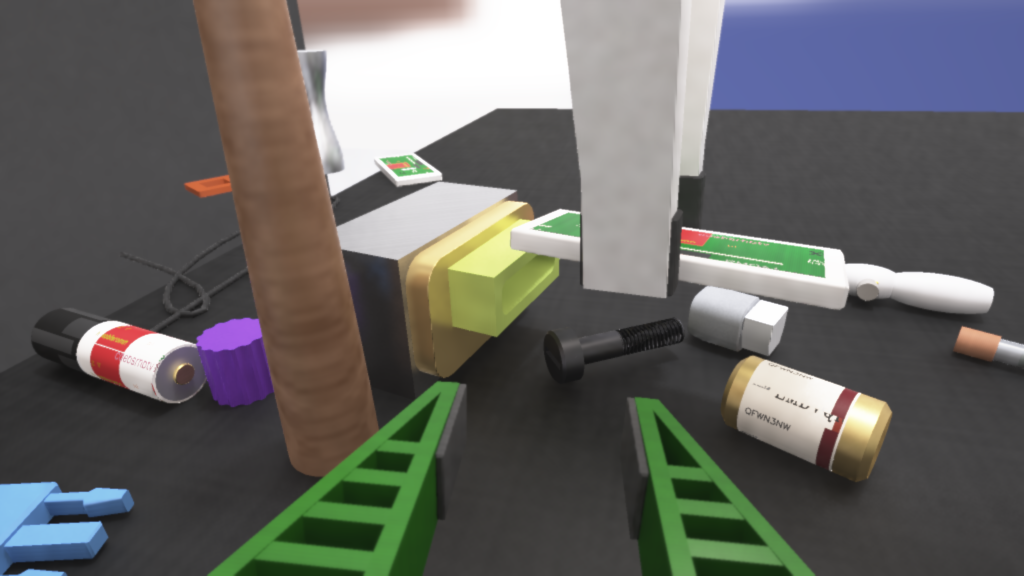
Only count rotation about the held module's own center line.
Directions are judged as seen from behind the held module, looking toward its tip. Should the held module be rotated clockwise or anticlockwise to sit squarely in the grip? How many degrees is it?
Anticlockwise, 5 degrees
